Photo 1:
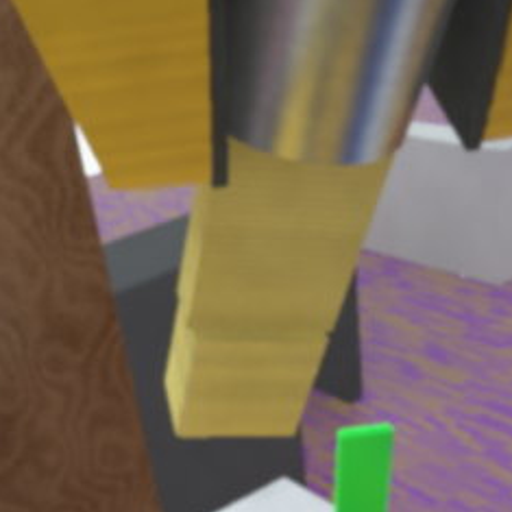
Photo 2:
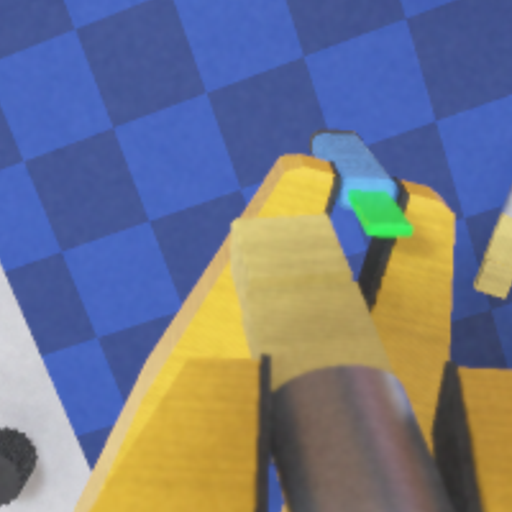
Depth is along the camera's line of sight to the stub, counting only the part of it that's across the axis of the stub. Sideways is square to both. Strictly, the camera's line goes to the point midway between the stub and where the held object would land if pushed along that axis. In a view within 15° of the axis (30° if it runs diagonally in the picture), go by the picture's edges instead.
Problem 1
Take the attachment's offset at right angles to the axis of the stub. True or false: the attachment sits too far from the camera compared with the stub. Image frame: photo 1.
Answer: False

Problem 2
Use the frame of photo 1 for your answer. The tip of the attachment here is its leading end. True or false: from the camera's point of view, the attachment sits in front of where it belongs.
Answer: True

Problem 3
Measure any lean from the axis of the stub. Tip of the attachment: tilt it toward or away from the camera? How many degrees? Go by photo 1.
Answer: Toward, 17.2°

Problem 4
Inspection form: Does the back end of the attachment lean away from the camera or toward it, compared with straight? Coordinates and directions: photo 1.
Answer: The back end leans 17.2° toward the camera.

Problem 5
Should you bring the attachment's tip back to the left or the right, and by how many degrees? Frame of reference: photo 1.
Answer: The right, 13.5°

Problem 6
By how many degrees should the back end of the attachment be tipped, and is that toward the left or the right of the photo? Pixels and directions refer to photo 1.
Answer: 13.5°, toward the left.

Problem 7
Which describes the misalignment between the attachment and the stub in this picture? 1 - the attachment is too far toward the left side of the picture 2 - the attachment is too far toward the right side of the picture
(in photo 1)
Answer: 1
